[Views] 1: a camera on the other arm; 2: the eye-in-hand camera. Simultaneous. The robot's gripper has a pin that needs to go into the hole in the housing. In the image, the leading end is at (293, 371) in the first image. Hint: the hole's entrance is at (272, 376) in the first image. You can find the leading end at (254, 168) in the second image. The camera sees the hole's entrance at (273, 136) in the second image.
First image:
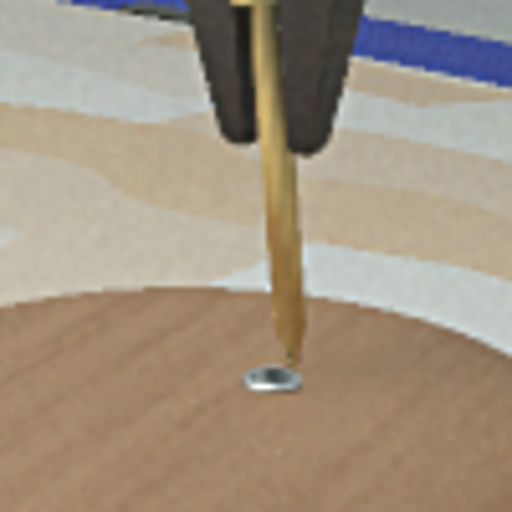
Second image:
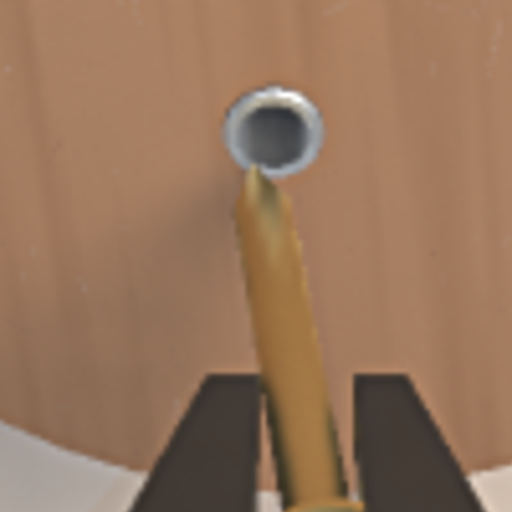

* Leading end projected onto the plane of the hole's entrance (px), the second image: (254, 167)
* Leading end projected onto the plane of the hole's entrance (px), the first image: (293, 372)
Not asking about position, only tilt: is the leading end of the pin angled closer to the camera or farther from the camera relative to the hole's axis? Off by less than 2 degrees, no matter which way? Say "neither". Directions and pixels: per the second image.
neither
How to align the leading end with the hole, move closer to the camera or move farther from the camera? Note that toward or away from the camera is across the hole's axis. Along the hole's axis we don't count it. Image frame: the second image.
Closer
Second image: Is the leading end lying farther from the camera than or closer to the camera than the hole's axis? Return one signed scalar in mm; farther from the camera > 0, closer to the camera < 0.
3.8
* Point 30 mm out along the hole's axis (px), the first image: (278, 210)
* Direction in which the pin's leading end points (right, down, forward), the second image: [-0.11, -0.41, 0.91]
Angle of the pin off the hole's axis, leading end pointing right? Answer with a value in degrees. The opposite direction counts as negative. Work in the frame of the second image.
-6
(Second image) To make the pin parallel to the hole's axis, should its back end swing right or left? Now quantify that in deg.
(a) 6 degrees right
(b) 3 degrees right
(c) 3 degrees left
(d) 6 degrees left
d
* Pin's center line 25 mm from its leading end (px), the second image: (277, 296)
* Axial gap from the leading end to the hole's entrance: 0.2 mm
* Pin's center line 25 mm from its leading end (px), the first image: (283, 233)
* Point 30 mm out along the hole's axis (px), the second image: (269, 296)
